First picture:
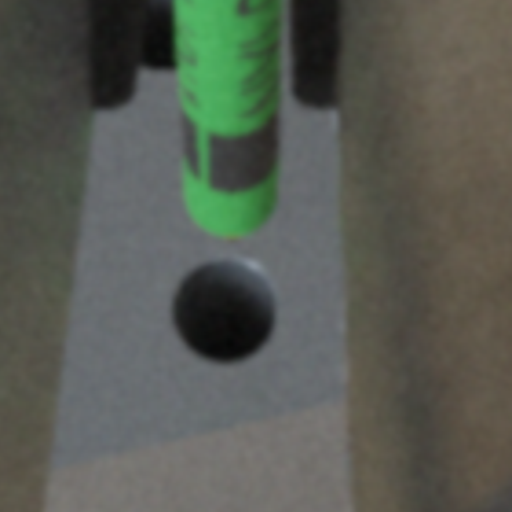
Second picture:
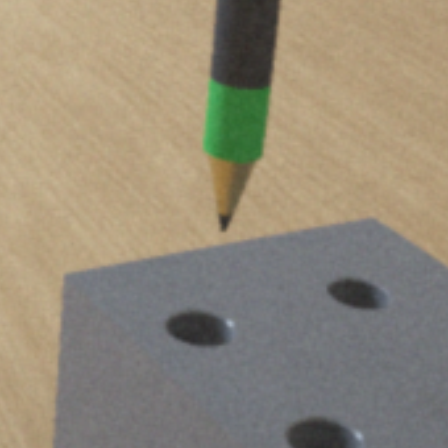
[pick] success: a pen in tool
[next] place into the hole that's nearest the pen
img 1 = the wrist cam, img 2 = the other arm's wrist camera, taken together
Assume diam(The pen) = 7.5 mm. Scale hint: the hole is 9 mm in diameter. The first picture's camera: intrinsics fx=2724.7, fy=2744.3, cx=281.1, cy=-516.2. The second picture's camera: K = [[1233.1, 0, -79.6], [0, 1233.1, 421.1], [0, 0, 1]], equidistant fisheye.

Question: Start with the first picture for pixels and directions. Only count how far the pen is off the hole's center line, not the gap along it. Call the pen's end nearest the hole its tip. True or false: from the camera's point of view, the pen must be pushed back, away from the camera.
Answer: False

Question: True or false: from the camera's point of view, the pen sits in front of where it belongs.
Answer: False

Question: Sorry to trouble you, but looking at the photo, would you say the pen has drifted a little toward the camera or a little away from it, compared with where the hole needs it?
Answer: away

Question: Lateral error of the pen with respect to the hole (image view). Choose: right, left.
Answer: Right

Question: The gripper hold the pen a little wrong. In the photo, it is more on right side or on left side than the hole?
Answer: Right side
